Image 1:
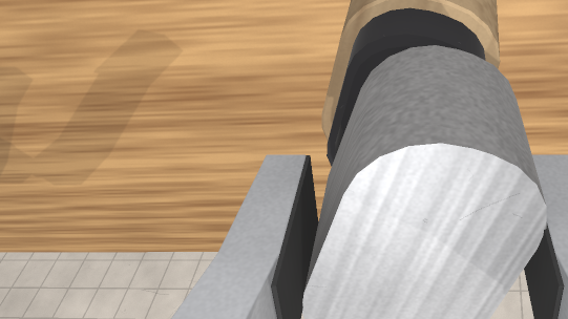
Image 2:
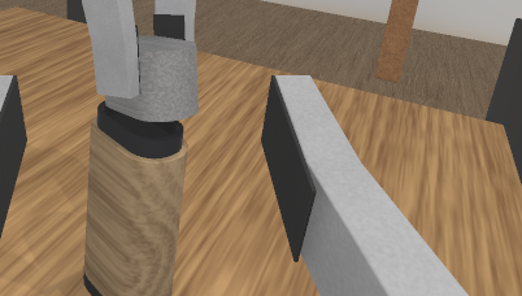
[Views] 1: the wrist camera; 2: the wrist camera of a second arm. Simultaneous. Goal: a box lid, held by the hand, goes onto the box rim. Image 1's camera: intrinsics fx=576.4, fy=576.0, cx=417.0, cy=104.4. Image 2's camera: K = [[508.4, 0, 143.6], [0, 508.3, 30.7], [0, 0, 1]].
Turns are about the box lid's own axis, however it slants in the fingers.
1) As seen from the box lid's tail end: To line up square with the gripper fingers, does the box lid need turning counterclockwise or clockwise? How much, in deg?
21° counterclockwise
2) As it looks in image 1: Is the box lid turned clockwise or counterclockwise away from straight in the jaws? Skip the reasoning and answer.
Clockwise
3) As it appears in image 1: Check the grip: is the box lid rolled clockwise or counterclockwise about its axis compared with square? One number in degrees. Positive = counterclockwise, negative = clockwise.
-21
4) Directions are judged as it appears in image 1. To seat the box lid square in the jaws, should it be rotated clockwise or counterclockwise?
Counterclockwise
